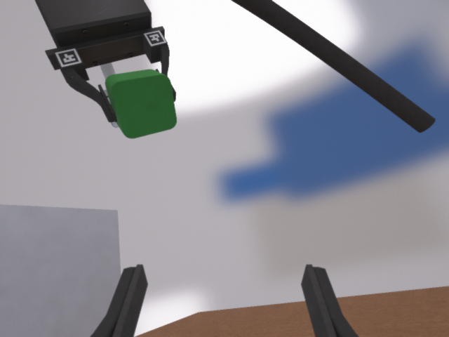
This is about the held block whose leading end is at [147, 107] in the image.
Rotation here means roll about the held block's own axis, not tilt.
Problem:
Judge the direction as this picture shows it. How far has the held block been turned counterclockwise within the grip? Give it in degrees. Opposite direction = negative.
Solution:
-6
